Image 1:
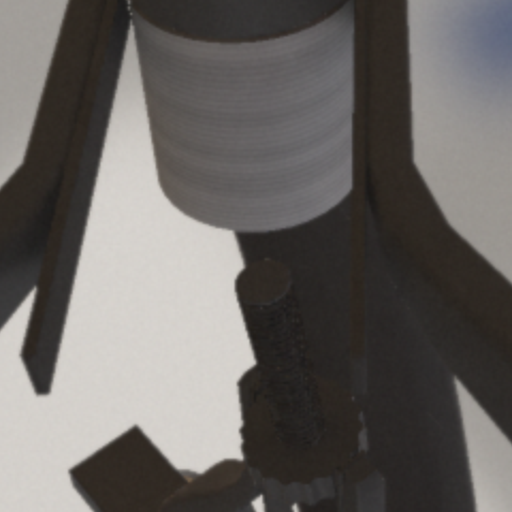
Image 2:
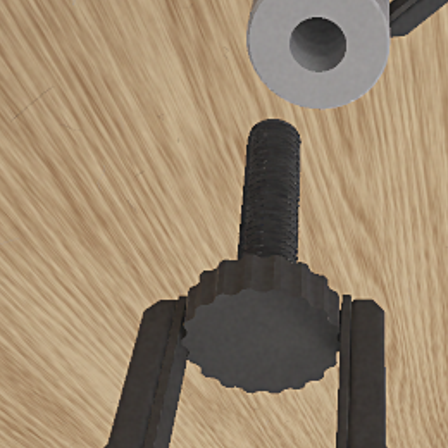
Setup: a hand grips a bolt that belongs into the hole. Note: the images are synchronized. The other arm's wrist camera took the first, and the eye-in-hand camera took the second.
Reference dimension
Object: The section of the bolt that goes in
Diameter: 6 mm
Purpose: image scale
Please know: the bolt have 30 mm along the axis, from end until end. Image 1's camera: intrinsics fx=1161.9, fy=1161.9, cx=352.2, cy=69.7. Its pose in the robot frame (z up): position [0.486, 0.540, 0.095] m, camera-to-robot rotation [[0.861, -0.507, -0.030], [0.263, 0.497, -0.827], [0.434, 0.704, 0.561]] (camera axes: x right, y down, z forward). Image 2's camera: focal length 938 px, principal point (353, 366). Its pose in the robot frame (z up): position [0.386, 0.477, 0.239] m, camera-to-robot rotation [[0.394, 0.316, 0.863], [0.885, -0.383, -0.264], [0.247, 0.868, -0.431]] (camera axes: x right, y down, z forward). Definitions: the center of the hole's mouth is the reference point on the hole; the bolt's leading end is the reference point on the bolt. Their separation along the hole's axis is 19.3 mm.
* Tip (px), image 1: (262, 280)
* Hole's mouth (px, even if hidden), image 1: (260, 162)
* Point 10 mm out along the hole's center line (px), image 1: (267, 244)
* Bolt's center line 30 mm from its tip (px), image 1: (306, 448)
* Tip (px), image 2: (274, 139)
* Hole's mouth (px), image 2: (318, 45)
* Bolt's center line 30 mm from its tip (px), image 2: (262, 344)
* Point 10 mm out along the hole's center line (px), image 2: (314, 83)
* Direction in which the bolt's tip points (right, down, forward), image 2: [-0.02, -0.77, 0.64]
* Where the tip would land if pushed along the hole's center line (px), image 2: (286, 58)
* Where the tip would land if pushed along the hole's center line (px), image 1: (247, 131)

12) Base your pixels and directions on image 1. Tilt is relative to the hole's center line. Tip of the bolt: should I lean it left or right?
Right.

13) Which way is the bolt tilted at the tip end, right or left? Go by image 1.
Left

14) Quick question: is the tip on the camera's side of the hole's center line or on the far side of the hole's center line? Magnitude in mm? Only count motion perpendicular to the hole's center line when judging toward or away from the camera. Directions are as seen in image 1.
Far side, 4.3 mm

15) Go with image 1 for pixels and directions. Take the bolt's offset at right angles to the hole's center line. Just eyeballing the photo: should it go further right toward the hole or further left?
It should go further right.

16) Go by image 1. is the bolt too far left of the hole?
yes

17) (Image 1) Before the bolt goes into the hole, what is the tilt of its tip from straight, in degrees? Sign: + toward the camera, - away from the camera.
+2°

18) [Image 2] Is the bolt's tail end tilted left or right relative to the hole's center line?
Right
